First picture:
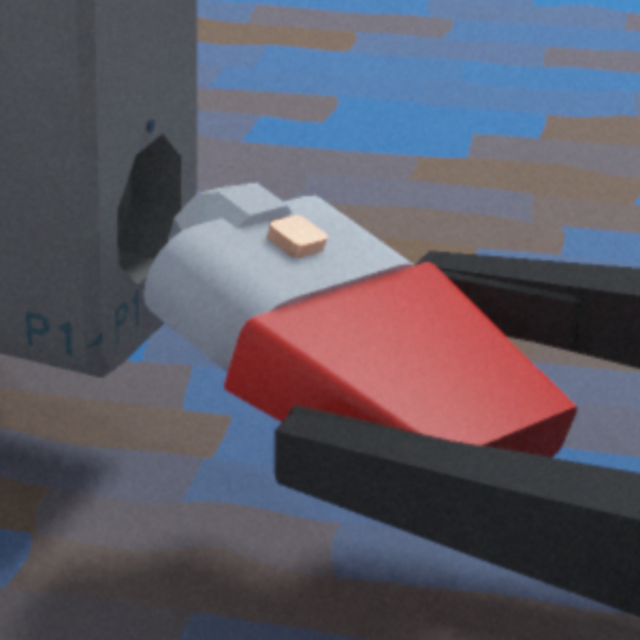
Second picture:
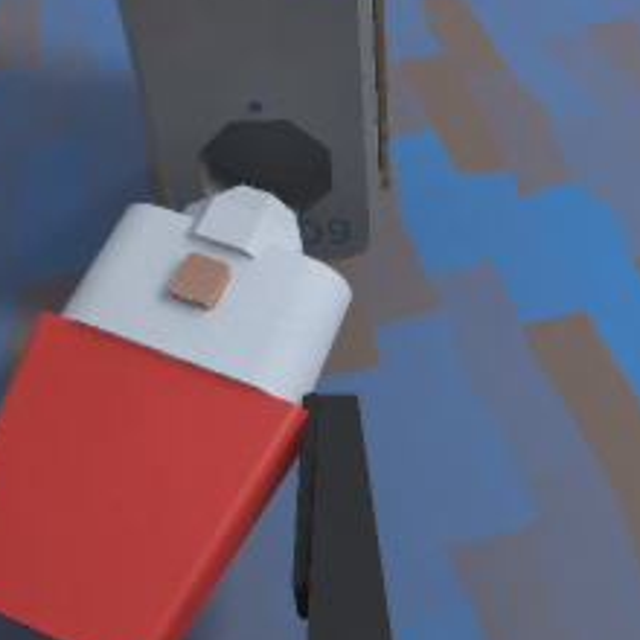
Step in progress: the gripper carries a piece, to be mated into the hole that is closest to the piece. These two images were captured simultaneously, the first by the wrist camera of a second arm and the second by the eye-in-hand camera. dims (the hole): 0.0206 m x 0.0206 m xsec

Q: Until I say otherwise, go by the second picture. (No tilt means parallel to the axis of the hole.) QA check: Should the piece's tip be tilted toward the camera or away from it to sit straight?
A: The tip should be tilted 16.9° away from the camera.
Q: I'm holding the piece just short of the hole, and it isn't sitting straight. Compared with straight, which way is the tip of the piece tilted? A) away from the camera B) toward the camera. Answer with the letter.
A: B
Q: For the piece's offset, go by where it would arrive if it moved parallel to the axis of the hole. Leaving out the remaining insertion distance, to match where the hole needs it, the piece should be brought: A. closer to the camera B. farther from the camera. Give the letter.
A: A
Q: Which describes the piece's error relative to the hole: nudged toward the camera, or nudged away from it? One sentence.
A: It's nudged away from the camera.
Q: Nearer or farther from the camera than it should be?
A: farther
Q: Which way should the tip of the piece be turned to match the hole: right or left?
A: Left
